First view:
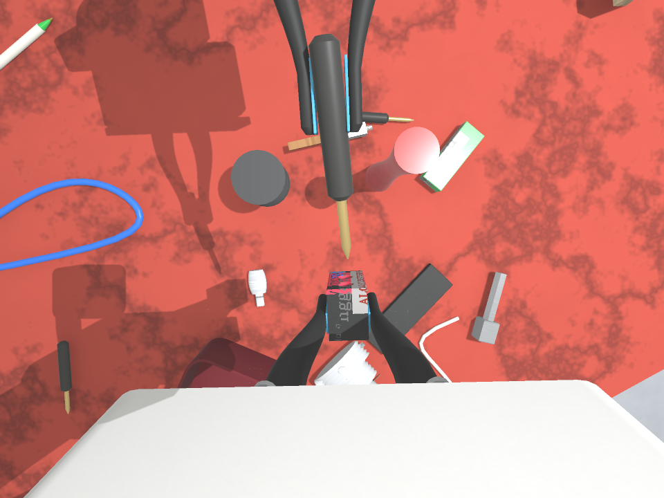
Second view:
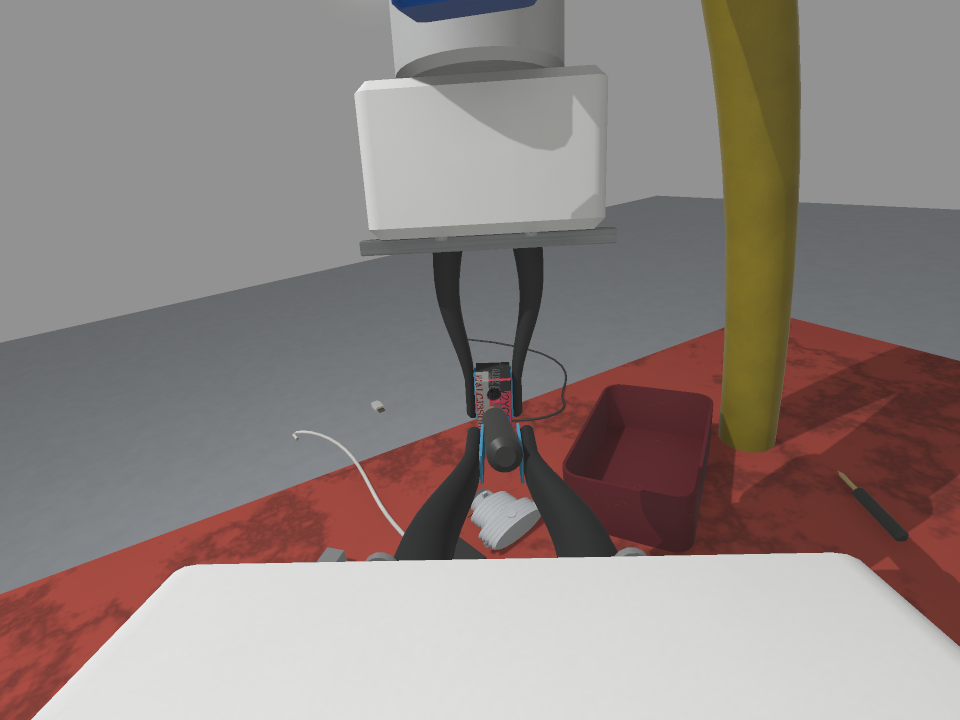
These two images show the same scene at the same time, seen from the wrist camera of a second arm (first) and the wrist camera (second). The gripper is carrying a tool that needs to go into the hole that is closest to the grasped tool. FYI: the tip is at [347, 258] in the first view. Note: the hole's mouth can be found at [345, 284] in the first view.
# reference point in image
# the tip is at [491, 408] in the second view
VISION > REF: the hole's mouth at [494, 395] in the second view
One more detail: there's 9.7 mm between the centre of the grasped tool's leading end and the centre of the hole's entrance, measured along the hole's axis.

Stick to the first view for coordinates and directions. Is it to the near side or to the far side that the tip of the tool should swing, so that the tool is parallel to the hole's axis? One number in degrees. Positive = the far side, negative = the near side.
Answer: -17

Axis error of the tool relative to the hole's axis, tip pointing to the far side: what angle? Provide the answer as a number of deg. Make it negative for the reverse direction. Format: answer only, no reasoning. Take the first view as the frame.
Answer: +17

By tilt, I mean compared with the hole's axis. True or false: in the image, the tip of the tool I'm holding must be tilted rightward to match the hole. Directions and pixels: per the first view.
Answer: False

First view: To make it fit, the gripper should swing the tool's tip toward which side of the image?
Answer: Left

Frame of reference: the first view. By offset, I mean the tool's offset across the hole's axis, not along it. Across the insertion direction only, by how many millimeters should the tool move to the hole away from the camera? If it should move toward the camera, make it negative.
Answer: -1.3 mm

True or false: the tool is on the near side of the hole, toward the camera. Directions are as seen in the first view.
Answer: False
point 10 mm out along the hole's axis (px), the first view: [344, 258]
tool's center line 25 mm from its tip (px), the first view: [340, 197]
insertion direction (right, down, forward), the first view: [0.05, 0.99, 0.16]
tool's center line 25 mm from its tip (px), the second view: [494, 419]
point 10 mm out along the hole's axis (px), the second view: [494, 405]
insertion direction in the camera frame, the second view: [0.03, -0.35, 0.94]
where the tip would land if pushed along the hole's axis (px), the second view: [491, 398]
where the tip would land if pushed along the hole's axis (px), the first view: [348, 283]
